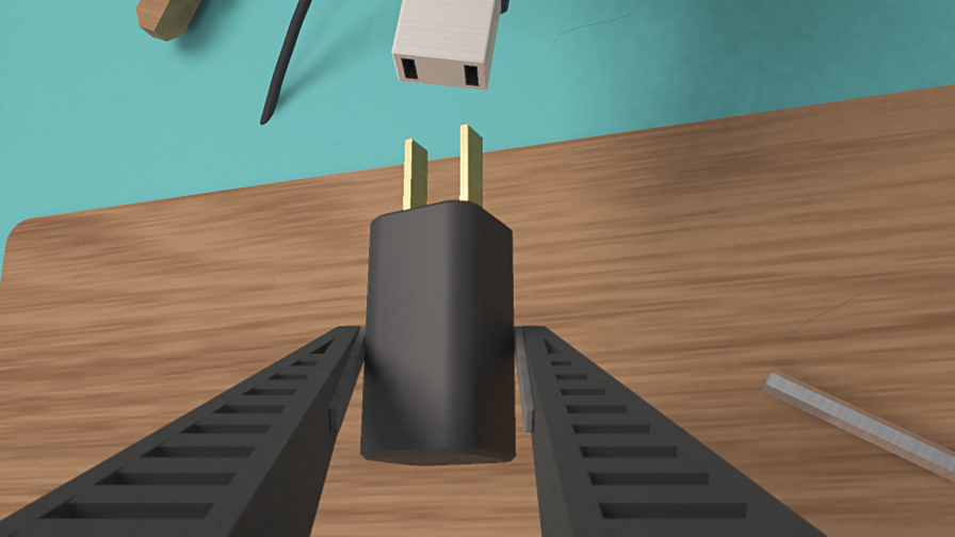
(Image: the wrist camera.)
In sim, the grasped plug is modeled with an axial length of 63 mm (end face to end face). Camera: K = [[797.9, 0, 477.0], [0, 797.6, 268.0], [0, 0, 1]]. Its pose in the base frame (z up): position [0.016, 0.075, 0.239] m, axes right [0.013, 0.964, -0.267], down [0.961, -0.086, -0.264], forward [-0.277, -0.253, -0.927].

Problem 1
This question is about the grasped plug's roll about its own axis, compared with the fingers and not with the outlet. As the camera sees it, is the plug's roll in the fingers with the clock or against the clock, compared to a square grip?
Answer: against the clock
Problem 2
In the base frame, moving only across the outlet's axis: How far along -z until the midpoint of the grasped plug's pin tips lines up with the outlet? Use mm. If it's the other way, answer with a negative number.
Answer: -3
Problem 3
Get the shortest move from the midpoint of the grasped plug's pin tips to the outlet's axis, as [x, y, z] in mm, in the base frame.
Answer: [-0.5, -1.9, 3.1]
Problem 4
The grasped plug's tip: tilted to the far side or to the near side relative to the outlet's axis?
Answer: far side
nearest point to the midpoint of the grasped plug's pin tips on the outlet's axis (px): (429, 129)
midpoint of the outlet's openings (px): (440, 72)
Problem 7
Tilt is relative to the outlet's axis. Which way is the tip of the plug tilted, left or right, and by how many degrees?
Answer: Left, 8.5 degrees
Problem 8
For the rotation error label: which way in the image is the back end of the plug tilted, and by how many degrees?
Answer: Right, 8.5°
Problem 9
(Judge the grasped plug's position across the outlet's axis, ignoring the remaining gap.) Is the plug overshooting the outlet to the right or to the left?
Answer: right
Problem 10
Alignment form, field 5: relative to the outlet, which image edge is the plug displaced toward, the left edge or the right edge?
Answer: Right edge
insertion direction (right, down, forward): [0.15, -0.94, 0.30]
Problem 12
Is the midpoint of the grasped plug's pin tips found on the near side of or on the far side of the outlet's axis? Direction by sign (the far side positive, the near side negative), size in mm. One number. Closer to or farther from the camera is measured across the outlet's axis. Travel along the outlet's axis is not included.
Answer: 2
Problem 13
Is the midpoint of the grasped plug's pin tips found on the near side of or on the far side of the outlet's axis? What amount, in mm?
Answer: far side, 2 mm
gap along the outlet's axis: 13 mm
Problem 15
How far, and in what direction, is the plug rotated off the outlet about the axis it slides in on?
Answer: 25.6 degrees counterclockwise
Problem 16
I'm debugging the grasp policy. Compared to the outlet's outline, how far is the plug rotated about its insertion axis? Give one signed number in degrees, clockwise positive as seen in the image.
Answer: -25.6°
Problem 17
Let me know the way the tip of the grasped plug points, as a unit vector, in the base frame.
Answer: [-1.00, 0.00, -0.04]
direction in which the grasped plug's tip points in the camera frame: [0.00, -0.95, 0.31]
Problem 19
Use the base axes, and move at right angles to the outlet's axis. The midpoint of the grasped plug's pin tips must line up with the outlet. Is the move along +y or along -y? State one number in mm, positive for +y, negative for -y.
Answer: -2
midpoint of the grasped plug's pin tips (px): (443, 137)
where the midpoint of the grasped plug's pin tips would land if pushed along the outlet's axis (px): (454, 80)
